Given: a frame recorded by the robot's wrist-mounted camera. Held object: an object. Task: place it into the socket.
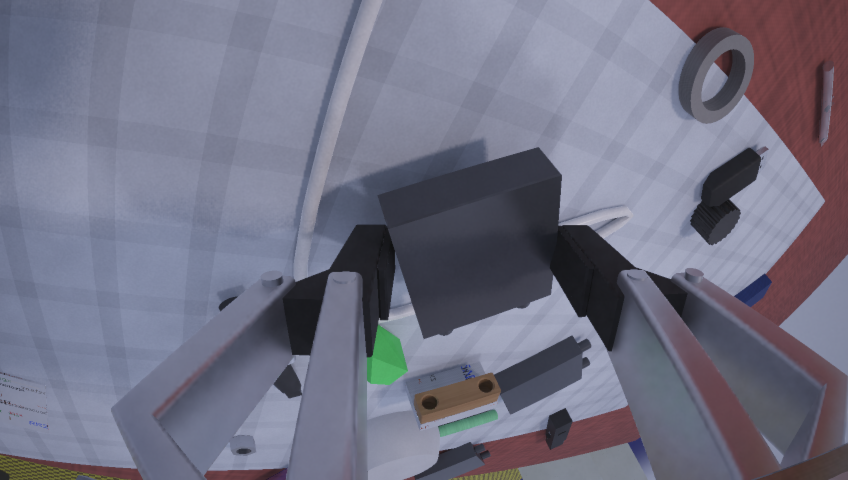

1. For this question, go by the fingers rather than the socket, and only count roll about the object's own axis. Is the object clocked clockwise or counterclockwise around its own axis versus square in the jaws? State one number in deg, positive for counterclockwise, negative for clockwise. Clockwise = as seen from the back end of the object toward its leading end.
16

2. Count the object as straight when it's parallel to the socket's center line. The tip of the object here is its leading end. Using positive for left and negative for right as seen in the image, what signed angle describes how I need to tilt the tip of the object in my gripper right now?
10°

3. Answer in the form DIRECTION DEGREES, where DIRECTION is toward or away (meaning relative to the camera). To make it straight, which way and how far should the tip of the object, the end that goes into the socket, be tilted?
toward 6

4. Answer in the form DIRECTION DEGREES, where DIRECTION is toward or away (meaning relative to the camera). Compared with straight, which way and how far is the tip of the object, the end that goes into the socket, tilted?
away 6

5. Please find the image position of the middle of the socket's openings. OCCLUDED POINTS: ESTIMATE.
[458, 393]

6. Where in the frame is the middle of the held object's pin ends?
[483, 315]

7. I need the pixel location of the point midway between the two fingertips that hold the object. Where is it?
[474, 247]

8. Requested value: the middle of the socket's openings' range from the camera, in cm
20.7 cm

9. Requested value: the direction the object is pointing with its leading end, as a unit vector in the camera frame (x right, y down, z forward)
[0.16, 0.66, 0.73]

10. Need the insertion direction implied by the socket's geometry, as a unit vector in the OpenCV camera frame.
[-0.04, 0.71, 0.70]

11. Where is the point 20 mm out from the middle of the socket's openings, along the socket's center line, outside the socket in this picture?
[463, 373]

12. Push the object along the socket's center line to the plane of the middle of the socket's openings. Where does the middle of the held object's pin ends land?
[462, 397]

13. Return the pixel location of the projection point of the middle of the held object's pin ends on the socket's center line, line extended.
[477, 310]

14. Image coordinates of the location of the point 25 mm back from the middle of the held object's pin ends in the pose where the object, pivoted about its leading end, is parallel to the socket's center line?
[495, 266]
